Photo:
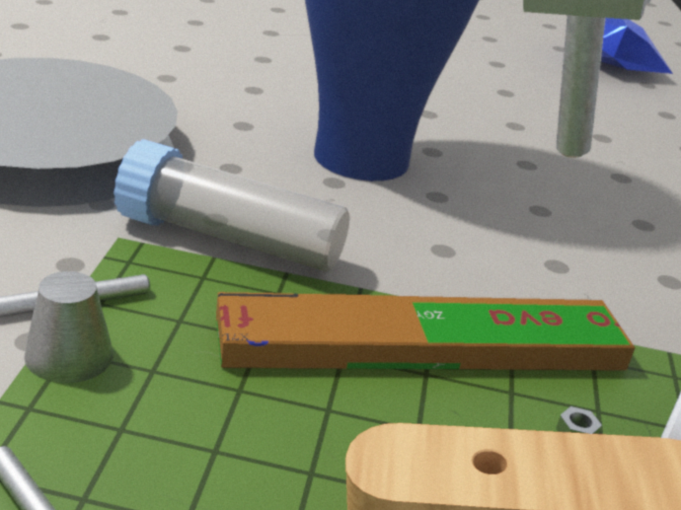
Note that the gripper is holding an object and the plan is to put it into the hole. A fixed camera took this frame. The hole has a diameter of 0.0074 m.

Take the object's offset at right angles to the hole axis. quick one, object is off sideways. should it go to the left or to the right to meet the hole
to the left
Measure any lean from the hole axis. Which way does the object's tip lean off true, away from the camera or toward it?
Away
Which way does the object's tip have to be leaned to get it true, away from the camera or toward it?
Toward
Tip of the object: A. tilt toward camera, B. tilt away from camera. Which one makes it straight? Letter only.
A
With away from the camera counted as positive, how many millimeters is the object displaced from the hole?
-1 mm
